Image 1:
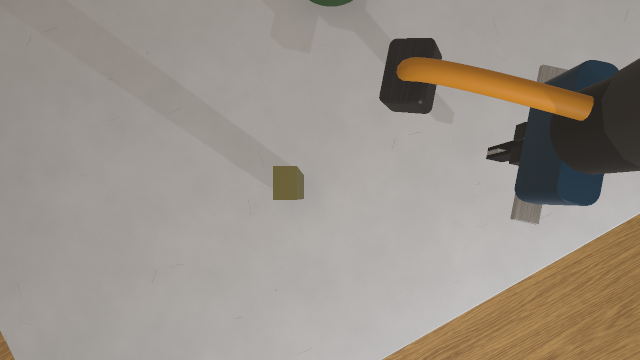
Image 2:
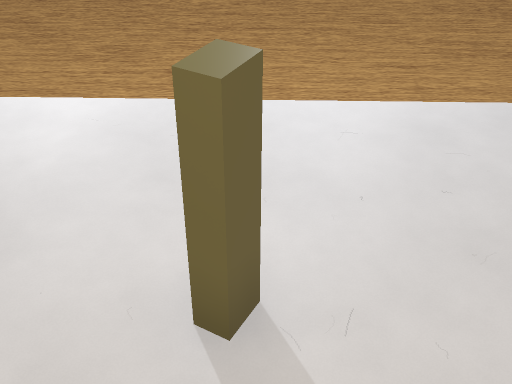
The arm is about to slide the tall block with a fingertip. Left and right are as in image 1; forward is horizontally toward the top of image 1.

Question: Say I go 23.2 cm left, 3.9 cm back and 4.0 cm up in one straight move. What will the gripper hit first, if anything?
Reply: The tall block
